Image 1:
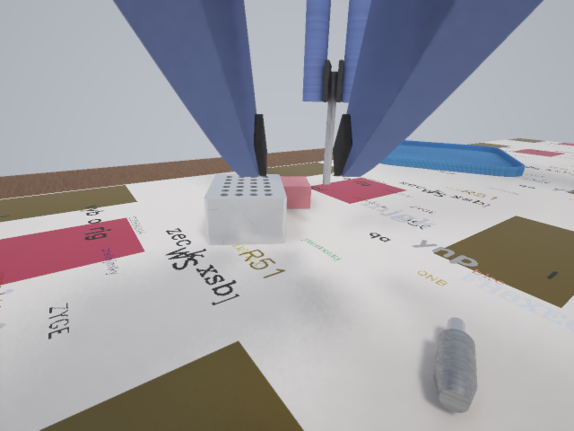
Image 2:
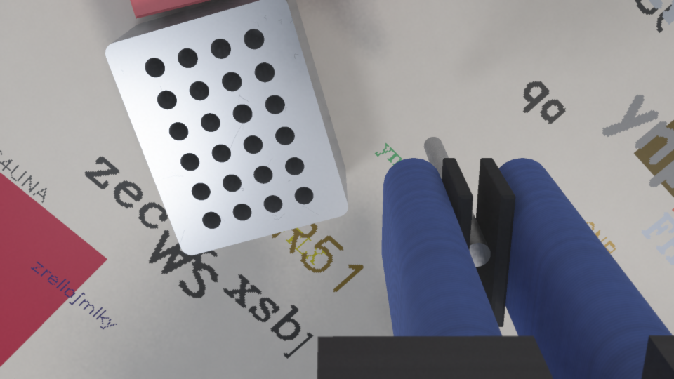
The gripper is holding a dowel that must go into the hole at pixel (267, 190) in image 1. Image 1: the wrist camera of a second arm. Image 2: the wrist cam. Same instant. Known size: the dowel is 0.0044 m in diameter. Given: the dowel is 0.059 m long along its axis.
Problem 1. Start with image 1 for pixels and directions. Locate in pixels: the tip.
(326, 183)
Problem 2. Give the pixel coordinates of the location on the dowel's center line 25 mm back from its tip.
(329, 139)
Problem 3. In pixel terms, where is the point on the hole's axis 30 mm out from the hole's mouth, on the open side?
(267, 137)
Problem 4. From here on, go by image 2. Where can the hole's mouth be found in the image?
(294, 166)
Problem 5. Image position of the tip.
(433, 145)
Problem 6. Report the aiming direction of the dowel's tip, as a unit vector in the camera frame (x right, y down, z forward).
[-0.01, -0.36, 0.93]
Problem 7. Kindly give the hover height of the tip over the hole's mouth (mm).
5 mm
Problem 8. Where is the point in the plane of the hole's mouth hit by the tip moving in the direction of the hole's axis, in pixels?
(430, 139)
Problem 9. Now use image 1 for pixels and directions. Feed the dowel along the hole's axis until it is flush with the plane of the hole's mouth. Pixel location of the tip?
(325, 191)
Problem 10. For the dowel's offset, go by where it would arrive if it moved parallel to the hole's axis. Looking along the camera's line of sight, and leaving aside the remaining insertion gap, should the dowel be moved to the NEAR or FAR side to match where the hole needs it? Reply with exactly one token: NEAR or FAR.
NEAR
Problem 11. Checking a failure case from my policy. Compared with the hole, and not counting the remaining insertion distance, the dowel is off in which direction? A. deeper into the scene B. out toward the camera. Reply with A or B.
A
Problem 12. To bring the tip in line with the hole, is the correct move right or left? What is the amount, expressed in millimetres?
left, 34 mm
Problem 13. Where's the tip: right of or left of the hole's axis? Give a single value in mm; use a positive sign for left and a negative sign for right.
-34
